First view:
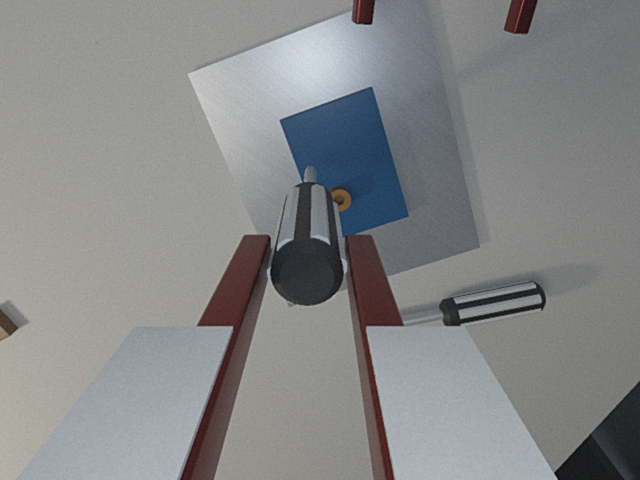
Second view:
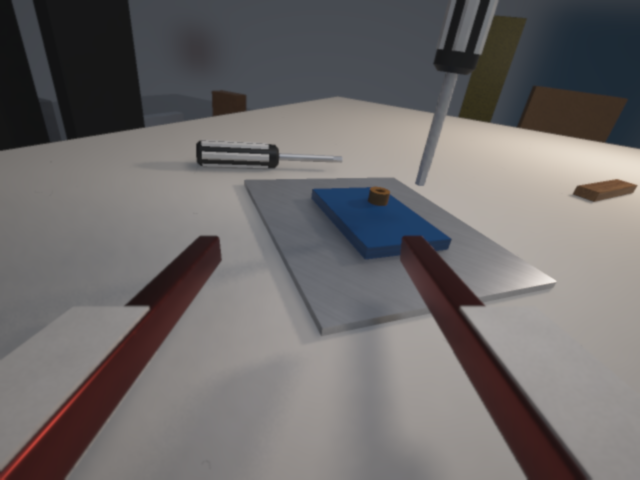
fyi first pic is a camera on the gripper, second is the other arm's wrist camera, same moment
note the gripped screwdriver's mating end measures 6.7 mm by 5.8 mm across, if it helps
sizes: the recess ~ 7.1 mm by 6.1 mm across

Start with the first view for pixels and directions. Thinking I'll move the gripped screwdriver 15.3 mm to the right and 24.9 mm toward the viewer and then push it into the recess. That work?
No. That move goes the wrong way. Twist the gripped screwdriver 19° anticlockwise, as seen from its rear end. Move the gripped screwdriver 15.3 mm to the right and 24.9 mm away from the viewer. Then guide it straight in.

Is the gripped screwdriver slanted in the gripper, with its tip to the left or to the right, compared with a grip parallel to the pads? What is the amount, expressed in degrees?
1° left
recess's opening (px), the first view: (339, 200)
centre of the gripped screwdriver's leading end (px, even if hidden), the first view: (310, 170)
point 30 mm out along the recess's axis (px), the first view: (342, 216)
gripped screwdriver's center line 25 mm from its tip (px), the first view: (310, 181)
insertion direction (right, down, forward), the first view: [-0.02, -0.38, 0.92]
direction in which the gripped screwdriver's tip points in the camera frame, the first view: [-0.01, -0.38, 0.93]
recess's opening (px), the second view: (380, 190)
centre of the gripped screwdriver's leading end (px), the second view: (419, 184)
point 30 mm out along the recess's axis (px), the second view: (389, 148)
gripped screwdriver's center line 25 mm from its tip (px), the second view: (431, 145)
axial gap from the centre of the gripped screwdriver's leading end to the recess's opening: 14.7 mm
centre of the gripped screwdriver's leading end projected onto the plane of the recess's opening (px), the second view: (413, 205)
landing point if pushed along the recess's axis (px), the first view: (310, 165)

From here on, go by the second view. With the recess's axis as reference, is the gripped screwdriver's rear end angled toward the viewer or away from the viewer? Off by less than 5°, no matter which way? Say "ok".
ok

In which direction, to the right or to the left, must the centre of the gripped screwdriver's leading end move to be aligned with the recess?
left
